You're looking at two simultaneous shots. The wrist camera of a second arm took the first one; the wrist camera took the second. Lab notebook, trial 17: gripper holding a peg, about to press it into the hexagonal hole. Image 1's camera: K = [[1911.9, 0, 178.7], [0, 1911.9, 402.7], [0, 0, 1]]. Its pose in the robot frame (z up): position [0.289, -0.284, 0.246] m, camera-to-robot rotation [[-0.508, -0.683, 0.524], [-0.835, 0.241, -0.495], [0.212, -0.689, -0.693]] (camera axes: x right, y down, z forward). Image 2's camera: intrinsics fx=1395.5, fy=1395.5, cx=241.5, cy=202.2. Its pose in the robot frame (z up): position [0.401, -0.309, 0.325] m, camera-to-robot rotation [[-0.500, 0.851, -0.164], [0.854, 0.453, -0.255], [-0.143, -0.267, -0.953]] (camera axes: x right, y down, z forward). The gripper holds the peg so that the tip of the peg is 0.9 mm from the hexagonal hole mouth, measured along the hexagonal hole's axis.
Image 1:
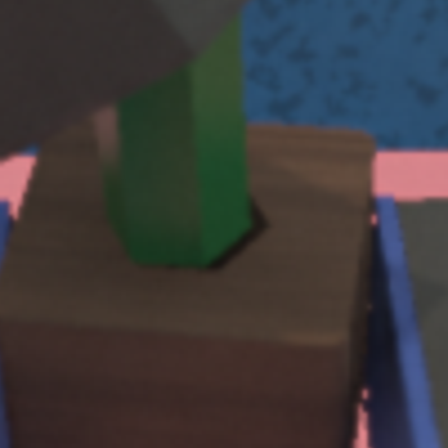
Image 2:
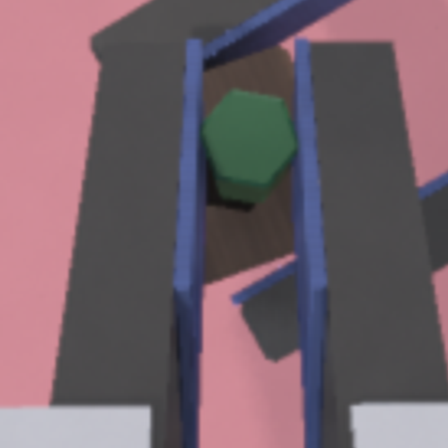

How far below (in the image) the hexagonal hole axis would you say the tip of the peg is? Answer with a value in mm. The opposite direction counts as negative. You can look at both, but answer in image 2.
-0.3
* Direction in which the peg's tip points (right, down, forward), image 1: [0.06, 0.70, 0.72]

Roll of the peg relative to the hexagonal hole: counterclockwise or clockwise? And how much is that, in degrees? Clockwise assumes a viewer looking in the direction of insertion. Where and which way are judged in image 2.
Clockwise, 0.3 degrees
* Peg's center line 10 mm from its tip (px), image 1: [169, 114]
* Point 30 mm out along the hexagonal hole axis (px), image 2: [229, 144]
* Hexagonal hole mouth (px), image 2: [232, 167]
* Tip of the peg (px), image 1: [178, 227]
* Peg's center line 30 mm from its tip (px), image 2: [249, 145]
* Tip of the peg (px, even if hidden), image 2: [247, 165]
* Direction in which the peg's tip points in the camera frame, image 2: [0.00, 0.04, 1.00]
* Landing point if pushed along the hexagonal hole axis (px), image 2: [247, 165]
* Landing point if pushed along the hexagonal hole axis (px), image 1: [178, 236]
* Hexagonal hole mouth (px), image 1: [188, 220]

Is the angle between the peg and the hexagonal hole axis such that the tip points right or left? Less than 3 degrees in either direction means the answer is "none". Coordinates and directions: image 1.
none
